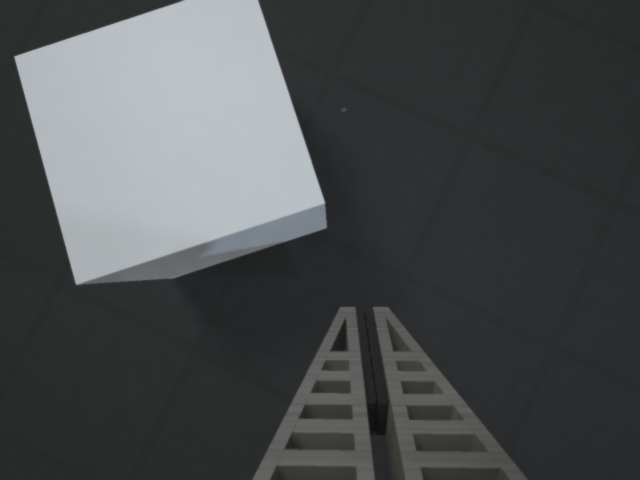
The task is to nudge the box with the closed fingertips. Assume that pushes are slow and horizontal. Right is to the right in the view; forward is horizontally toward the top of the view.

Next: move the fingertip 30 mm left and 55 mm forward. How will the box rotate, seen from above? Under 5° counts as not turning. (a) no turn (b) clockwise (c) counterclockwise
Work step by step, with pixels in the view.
The push goes from (363, 321) to (265, 144).
In the view, it goes mostly up.
The center of mass is at (203, 160).
The push's line passes right of the center of mass.
Pushing up, right of the center of mass, turns it counterclockwise.
Answer: c

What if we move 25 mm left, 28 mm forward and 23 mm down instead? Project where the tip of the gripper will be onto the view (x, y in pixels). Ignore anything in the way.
(289, 236)
